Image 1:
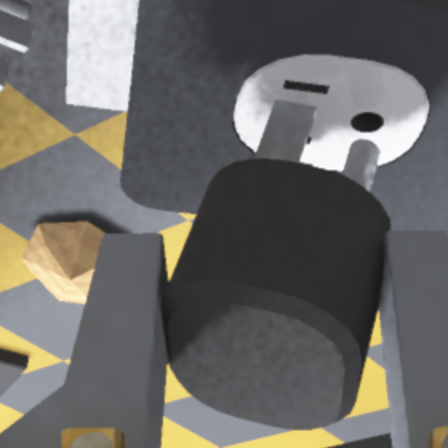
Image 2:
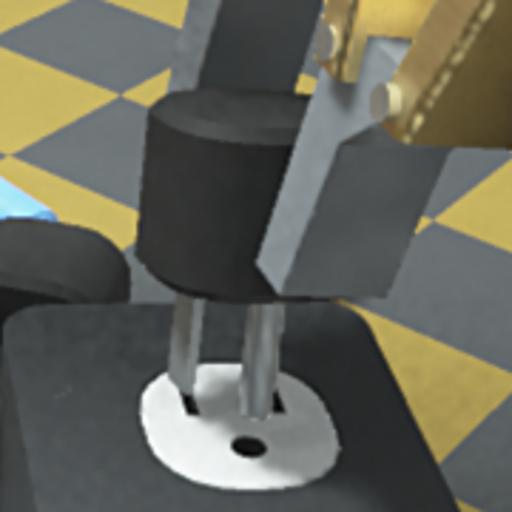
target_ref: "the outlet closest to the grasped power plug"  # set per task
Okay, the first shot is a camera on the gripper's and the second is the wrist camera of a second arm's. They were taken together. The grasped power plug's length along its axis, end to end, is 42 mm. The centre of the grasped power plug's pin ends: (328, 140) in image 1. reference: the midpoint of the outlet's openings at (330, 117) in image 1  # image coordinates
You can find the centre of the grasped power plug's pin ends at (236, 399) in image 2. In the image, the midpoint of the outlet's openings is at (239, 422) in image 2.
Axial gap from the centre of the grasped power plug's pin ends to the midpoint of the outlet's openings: 4 mm

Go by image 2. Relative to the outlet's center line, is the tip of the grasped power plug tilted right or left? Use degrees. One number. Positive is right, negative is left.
+1

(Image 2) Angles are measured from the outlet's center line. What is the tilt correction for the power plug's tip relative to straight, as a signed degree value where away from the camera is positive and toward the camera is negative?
+15°

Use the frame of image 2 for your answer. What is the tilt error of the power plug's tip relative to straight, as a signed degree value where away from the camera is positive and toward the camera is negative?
-15°
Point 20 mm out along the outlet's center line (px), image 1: (331, 225)

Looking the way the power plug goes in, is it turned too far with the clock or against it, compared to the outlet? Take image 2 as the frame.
Against it
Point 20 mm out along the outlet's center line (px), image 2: (255, 303)
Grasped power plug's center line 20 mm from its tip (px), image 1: (296, 239)
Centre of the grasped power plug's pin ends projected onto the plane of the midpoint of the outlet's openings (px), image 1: (327, 121)
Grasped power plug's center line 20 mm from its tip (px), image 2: (251, 263)
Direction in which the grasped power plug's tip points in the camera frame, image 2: [-0.09, 0.97, 0.24]
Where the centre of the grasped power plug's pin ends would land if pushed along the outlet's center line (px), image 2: (233, 421)

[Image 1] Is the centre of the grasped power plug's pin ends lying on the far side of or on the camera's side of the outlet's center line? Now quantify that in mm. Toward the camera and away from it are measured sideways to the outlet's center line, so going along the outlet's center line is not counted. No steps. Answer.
1 mm to the far side

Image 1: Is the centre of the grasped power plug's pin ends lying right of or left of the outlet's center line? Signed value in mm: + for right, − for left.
0
